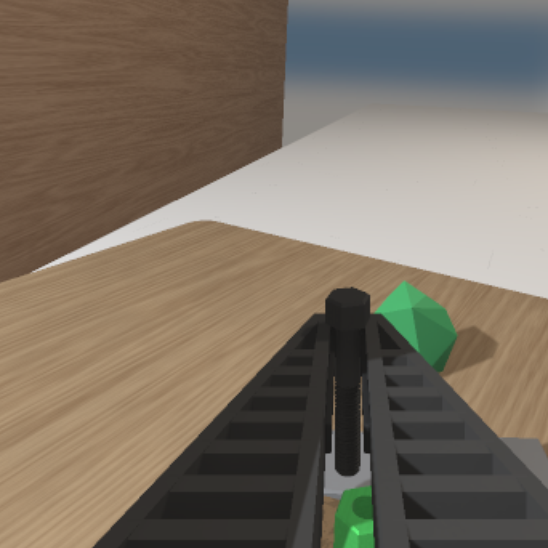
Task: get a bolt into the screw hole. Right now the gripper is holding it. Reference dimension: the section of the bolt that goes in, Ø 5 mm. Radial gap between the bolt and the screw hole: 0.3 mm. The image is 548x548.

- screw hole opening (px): (366, 507)
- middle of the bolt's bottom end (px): (347, 468)
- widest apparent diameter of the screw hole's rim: 30 px
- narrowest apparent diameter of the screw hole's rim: 23 px
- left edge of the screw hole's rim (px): (351, 505)
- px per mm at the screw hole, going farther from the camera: 4.1
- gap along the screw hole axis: 7.3 mm
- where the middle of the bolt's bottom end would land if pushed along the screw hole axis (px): (346, 506)
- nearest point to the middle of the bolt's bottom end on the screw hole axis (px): (368, 469)
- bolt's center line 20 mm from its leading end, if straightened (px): (352, 364)

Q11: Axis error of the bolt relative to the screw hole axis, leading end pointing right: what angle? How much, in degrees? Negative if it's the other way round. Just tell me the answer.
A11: 2

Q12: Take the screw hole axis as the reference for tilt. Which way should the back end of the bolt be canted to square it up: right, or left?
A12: It should be canted right.

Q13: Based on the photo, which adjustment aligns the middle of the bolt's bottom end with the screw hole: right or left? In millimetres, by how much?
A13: 3.9 mm right

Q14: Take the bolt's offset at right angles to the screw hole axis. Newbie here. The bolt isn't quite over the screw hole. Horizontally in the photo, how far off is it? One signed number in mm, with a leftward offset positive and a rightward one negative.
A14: +3.9 mm
